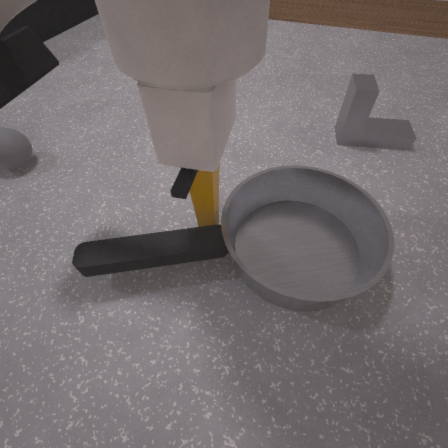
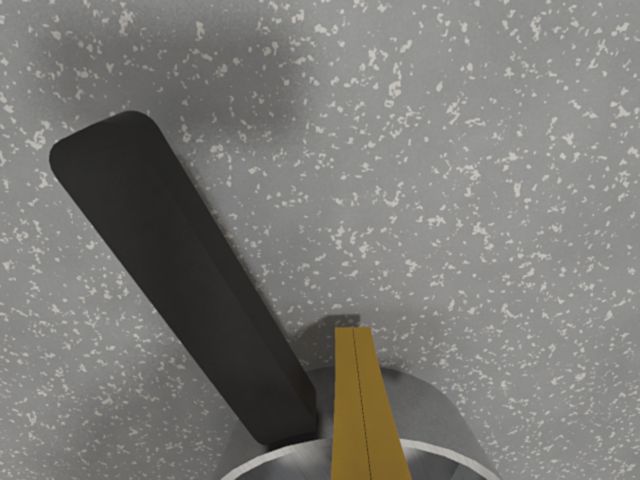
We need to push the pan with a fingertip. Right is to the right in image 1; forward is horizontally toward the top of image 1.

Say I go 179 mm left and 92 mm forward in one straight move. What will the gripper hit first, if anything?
Nothing
